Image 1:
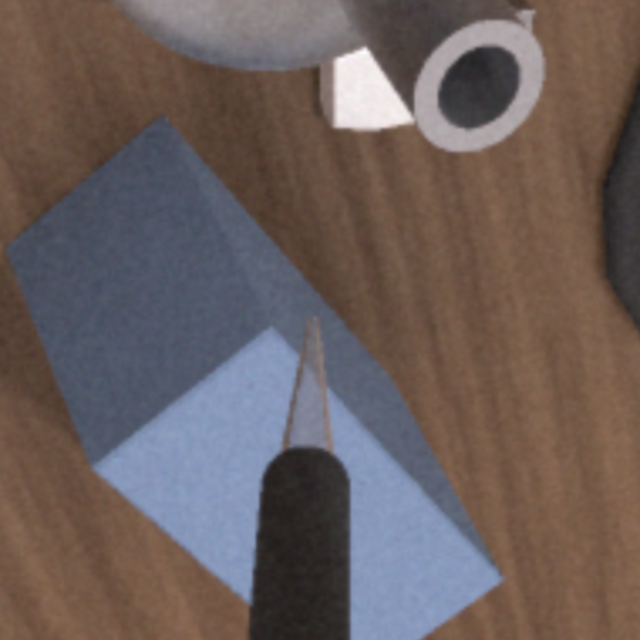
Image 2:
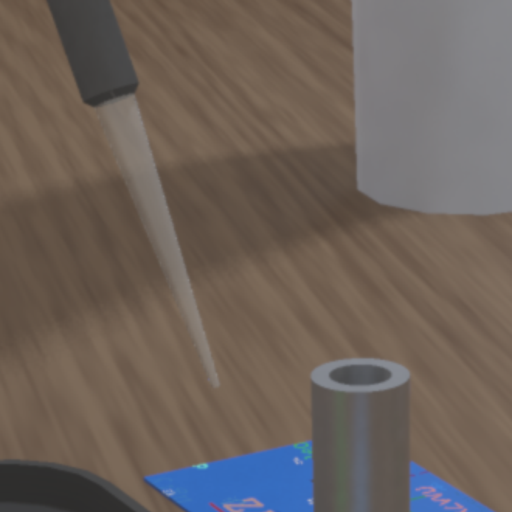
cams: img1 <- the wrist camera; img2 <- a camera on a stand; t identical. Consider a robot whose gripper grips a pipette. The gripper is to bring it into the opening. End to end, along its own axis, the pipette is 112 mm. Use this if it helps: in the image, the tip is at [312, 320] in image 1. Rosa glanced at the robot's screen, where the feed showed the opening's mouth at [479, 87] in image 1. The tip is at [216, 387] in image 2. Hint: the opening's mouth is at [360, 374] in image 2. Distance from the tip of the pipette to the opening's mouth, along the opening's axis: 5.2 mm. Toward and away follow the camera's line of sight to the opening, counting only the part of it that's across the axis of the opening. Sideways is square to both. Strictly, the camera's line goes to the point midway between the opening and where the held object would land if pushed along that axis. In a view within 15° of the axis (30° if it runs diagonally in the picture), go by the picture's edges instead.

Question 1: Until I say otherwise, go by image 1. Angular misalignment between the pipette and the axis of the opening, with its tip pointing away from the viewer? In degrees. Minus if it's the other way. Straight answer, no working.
24
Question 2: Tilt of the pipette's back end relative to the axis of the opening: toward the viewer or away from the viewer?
Toward
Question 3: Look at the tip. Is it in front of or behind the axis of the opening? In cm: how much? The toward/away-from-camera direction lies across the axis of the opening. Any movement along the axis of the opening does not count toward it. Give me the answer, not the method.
Behind, 0.70 cm
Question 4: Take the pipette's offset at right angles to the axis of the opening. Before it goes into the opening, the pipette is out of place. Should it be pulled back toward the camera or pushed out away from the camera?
Pulled back
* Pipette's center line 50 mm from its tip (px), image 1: [302, 556]
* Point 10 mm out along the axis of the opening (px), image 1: [520, 145]
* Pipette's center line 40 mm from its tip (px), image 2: [105, 76]
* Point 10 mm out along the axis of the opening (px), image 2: [359, 301]
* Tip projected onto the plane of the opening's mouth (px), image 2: [217, 426]
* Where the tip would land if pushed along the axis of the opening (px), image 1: [296, 289]
